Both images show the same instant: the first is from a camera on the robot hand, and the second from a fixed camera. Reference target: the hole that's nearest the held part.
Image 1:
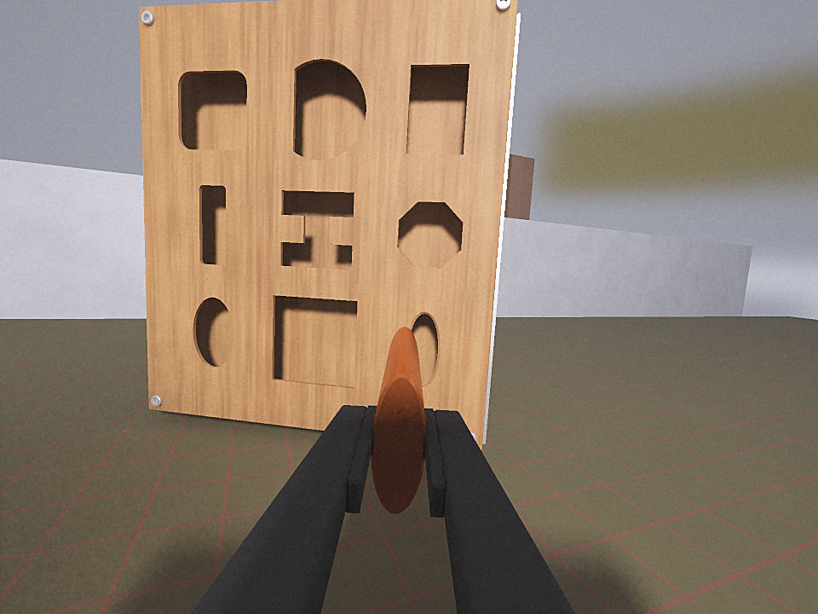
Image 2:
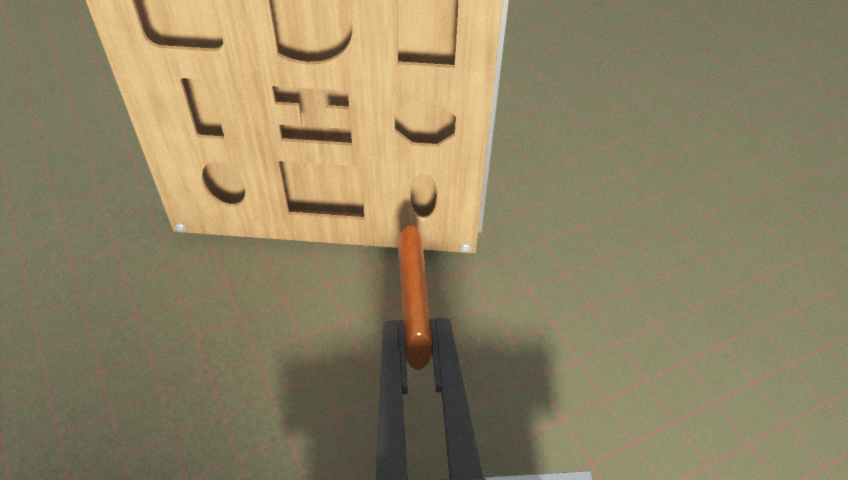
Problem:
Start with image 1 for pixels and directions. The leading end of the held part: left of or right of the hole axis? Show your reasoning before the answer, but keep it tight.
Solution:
Tip at (402, 369), hole at (422, 351)
Gap along the axis ≈ 29.8 mm
Pushed straight in, it lands at (414, 350)
Its miss has a component of 8.5 px left
Scale that way ≈ 2.29 px/mm
Offset = 8.5 / 2.29 = 3.7 mm
So: left
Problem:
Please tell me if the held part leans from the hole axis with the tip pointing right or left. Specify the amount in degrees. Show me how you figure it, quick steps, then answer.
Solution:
Tip at (402, 369)
50 mm back along its center line: (399, 430)
If it were straight, that would be at (366, 427)
The difference has a component of 32.6 px right
At about 4.3 px/mm, that's 32.6 / 4.3 = 7.6 mm
Its rear end leans asin(7.6 / 50) = 9° that way, so its tip points left
So: left, 9 degrees
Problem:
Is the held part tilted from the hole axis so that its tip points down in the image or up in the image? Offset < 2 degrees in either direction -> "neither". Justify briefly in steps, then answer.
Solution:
Tip at (402, 369)
50 mm back along its center line: (399, 430)
If it were straight, that would be at (366, 427)
The difference has a component of 2.6 px down in the image
At about 4.21 px/mm, that's 2.6 / 4.21 = 0.6 mm
Its rear end leans asin(0.6 / 50) = 1° that way, so its tip points up in the image
So: neither
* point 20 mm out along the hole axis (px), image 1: (416, 362)
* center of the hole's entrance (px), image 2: (423, 198)
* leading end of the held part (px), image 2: (410, 245)
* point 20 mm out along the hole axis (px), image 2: (420, 229)
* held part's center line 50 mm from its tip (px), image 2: (417, 337)
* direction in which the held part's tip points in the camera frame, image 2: [-0.07, -0.79, 0.61]
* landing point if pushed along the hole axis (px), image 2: (415, 198)
